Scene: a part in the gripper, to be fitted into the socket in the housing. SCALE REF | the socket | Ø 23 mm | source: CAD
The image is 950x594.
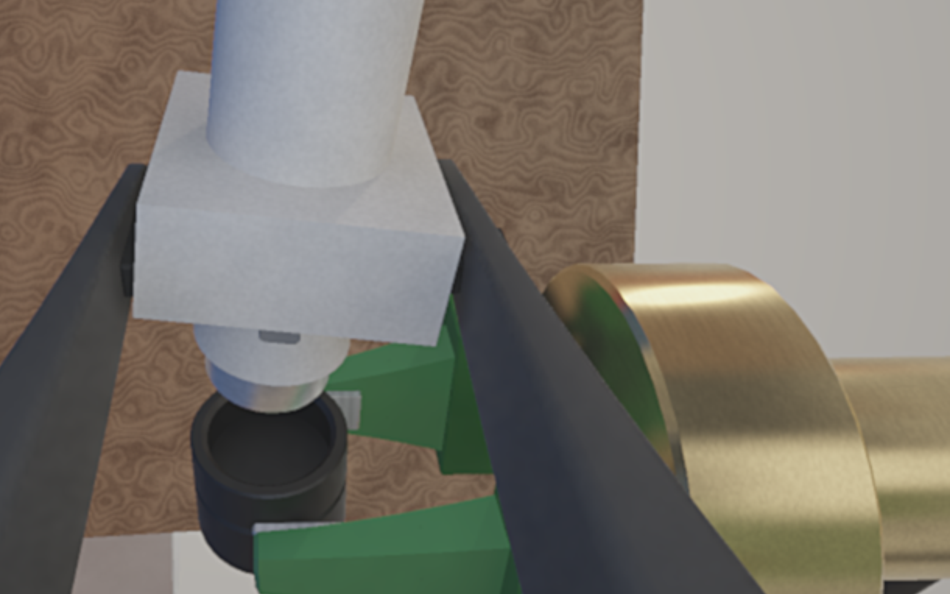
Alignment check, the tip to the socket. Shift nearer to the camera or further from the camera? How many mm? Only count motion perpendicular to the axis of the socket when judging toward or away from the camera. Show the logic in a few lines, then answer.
Tip at (266,368), socket at (268,429)
Gap along the axis ≈ 22.6 mm
Pushed straight in, it lands at (269,462)
Its miss has a component of 33.3 px nearer to the camera
Scale that way ≈ 4.42 px/mm
Offset = 33.3 / 4.42 = 7.5 mm
=> further, 7.5 mm
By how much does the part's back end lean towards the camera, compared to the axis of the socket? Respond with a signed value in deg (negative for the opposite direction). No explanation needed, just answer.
-2
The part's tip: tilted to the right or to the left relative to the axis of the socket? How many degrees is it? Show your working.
Tip at (266,368)
50 mm back along its center line: (307,84)
If it were straight, that would be at (256,88)
The difference has a component of 51.1 px to the right
At about 7.53 px/mm, that's 51.1 / 7.53 = 6.8 mm
Its back end leans asin(6.8 / 50) = 8° that way, so its tip points to the left
=> left, 8°
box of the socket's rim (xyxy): [206, 384, 331, 481]
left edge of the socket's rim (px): (206,432)
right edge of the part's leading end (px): (324,372)
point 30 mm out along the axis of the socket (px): (264,303)
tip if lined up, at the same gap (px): (265,336)
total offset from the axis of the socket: 7.5 mm
